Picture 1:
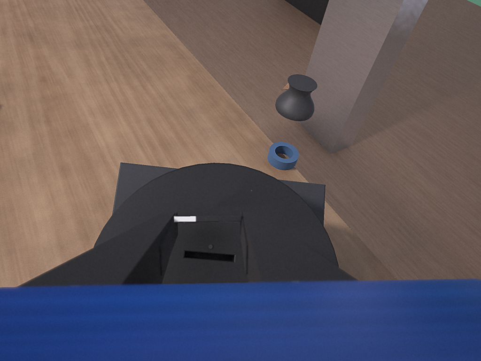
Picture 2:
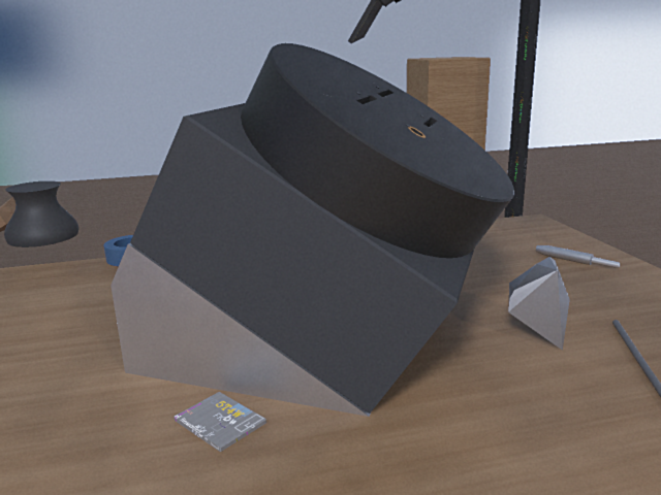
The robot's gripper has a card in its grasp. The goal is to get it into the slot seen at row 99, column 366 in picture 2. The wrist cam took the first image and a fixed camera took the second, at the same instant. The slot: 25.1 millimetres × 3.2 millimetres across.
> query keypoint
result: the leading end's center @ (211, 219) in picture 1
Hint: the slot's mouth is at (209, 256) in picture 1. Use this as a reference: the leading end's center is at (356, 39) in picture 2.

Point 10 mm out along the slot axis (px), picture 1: (209, 257)
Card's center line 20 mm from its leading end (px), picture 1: (209, 219)
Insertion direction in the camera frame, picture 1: [-0.11, 0.17, 0.98]
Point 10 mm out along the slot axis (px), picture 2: (377, 79)
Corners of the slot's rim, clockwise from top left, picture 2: (355, 99), (370, 95), (376, 98), (361, 103)
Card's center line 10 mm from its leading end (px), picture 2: (367, 19)
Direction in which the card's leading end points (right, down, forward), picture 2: [-0.49, 0.72, 0.49]
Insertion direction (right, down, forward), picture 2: [-0.47, 0.76, 0.44]
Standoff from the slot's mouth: 19.6 mm
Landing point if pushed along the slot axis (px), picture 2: (334, 79)
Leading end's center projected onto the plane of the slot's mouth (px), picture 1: (210, 221)
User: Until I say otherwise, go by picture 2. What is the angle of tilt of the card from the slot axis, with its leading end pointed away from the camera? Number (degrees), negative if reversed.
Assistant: 4
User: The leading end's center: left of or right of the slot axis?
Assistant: Left
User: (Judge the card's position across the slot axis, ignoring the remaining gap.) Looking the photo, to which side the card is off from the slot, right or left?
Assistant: Left
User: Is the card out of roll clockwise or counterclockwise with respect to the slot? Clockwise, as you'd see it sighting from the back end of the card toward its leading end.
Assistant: Counterclockwise
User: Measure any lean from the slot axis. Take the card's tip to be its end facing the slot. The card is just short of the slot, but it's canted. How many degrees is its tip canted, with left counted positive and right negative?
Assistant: +2°
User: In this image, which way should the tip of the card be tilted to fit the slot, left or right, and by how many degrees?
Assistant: Right, 2 degrees
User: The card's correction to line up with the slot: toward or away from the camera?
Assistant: Toward
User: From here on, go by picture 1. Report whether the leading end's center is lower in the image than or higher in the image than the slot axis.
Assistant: Higher
